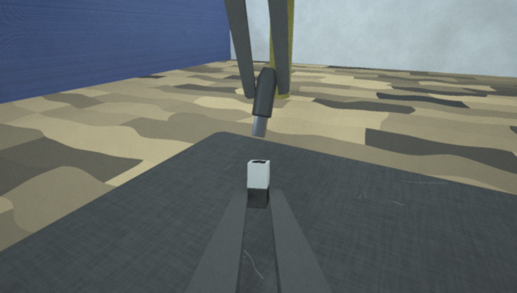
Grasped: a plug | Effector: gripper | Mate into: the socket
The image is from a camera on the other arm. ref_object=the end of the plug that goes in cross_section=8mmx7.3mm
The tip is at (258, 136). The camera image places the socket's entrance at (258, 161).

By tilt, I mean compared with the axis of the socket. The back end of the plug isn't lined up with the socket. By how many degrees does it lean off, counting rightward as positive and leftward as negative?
+8°
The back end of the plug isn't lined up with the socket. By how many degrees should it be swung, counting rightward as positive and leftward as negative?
-8°
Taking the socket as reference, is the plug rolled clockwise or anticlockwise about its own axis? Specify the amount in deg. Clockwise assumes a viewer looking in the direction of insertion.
Hard to tell from this view: probably between 19° clockwise and 17° anticlockwise. A closer look or another angle would help.
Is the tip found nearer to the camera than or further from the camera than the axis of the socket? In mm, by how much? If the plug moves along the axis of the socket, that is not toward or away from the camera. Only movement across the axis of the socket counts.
Unclear from this view: somewhere between 8.0 mm further and 21.0 mm further. A closer look or another angle would help.
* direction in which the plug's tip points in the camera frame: [-0.16, 0.98, 0.07]
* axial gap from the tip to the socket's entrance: 12.5 mm
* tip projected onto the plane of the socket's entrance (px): (258, 157)
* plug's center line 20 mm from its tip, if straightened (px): (258, 102)
